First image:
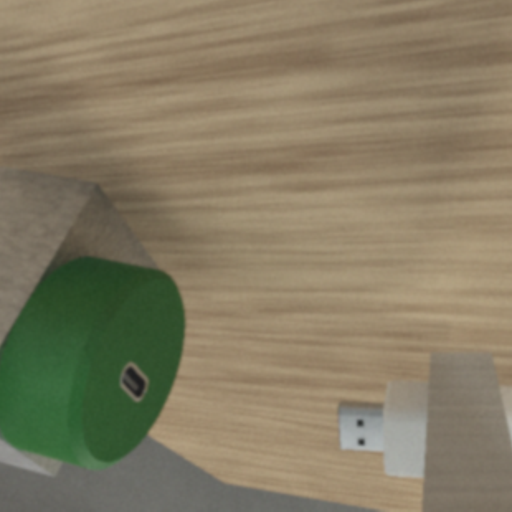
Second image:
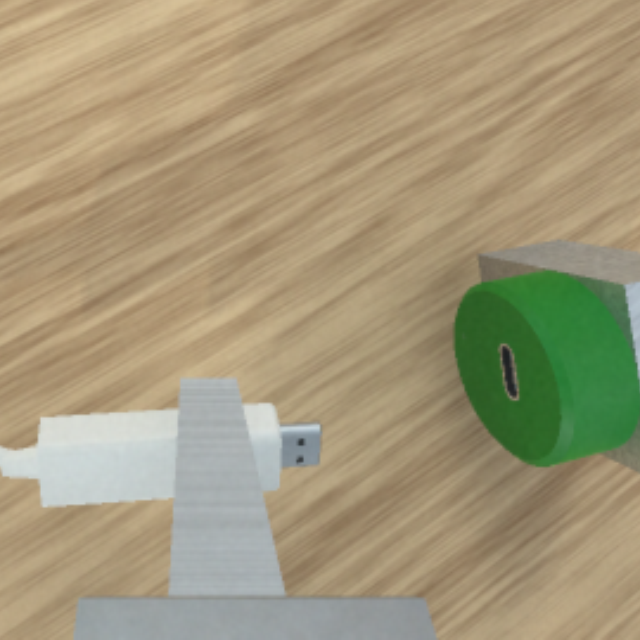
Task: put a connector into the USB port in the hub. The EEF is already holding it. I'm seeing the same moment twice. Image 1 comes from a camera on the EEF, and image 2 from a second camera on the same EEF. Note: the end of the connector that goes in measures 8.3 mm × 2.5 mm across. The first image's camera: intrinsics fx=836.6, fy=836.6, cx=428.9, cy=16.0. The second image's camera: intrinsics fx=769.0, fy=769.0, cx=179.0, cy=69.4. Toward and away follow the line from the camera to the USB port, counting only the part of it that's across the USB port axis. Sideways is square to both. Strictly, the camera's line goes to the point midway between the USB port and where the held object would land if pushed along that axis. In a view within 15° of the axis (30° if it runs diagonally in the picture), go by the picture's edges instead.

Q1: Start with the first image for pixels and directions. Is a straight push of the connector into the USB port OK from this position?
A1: Not yet. Tilt the connector's tail end 9.4° down in the image and 7.2° toward the camera, pivoting on its tip. Twist it 25.9° counterclockwise, as seen from its tail end. Shift the connector 1 mm down in the image and 4 mm away from the camera. Then slide it straight in.
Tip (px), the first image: (339, 424)
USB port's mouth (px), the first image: (134, 382)
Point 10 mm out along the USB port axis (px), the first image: (188, 395)
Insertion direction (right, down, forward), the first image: [-0.96, -0.10, 0.26]
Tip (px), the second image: (319, 443)
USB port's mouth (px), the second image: (509, 371)
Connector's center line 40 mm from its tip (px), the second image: (69, 460)
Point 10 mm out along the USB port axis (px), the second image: (459, 383)
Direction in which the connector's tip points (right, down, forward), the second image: [1.00, -0.04, 0.06]
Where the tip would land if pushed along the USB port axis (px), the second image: (513, 396)
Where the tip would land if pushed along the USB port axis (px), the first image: (124, 373)
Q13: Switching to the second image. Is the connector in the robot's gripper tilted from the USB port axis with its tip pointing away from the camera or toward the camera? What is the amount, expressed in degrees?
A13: Toward, 8.4°
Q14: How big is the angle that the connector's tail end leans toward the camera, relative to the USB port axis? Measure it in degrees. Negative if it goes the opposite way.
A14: -8.4
